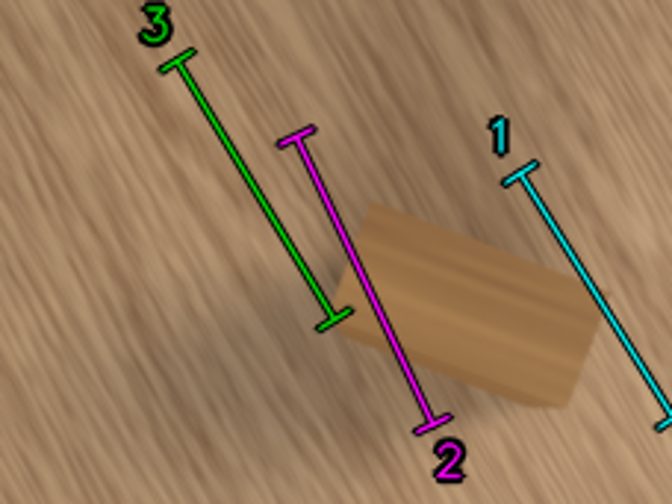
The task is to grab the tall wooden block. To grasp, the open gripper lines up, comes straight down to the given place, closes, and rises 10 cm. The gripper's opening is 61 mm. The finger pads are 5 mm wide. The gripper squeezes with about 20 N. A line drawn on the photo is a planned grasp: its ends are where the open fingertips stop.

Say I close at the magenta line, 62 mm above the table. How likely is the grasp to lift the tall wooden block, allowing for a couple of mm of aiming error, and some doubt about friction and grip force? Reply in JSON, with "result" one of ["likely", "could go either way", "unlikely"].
{"result": "unlikely"}
